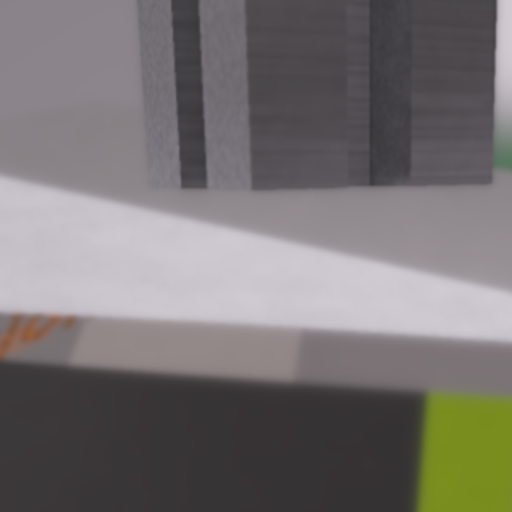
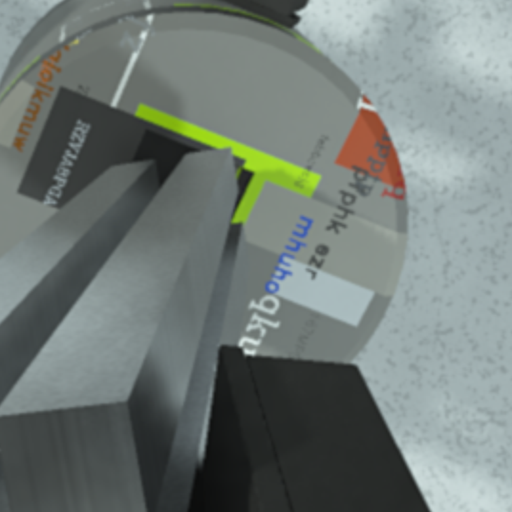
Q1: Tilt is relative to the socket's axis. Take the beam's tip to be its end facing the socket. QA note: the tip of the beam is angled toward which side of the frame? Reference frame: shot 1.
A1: Right
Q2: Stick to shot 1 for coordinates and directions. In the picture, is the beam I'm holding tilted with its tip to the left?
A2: No
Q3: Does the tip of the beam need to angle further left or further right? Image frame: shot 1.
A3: Further left
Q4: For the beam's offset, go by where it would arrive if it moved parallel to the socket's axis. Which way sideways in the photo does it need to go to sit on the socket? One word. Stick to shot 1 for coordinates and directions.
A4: right
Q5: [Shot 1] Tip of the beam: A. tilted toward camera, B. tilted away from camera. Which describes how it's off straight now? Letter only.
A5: B
